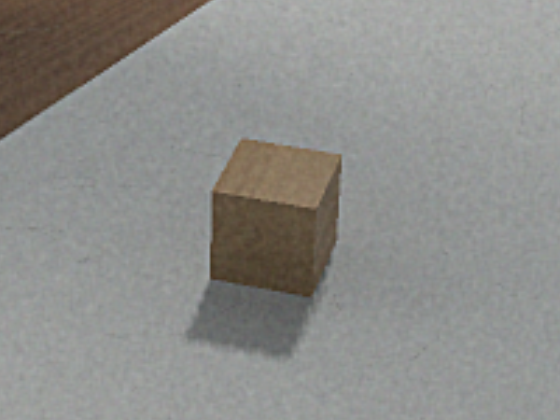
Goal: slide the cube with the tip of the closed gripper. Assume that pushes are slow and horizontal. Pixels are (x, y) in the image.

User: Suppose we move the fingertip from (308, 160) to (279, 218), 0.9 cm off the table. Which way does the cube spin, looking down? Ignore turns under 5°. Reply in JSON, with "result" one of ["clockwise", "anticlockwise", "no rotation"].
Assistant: {"result": "no rotation"}
